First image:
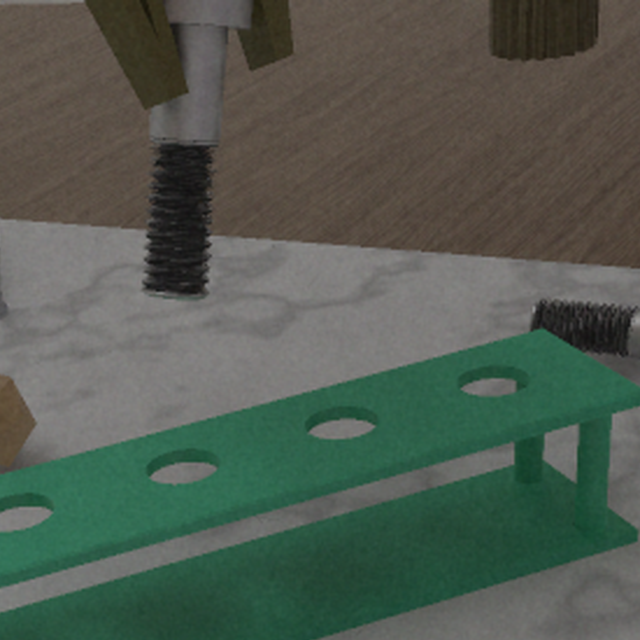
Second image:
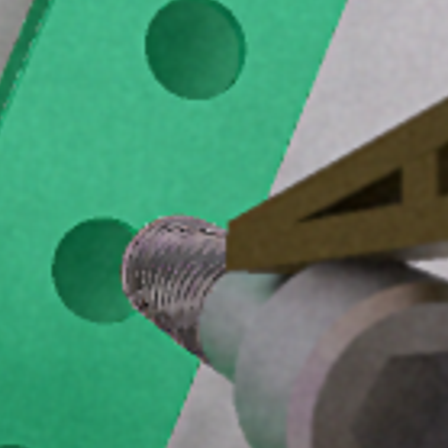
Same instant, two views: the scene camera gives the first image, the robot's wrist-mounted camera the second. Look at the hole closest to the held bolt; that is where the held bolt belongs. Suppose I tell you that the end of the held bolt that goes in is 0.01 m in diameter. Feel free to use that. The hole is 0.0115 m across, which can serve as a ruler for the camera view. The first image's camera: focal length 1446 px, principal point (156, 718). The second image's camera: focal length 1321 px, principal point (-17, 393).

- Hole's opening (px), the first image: (182, 466)
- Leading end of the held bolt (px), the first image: (174, 294)
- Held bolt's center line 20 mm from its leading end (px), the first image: (184, 143)
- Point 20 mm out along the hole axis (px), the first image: (166, 340)
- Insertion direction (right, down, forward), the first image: [0.13, 0.80, 0.59]
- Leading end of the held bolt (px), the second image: (173, 268)
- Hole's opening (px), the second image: (104, 270)
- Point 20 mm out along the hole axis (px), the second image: (158, 250)
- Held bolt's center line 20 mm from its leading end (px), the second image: (260, 321)
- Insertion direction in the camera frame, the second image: [-0.16, 0.00, 0.99]
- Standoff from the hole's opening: 0.0261 m
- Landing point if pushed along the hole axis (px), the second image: (99, 291)
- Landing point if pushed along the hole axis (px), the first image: (195, 461)

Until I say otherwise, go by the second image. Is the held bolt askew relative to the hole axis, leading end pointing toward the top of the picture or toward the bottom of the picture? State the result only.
Up

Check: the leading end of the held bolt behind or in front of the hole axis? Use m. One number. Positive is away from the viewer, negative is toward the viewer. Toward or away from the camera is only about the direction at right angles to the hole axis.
-0.0012

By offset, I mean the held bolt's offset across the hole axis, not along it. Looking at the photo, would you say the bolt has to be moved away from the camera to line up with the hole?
Yes

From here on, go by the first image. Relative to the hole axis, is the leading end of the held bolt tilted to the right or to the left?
Left

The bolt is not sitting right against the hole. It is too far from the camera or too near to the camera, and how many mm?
Too far from the camera, by 1.0 mm.
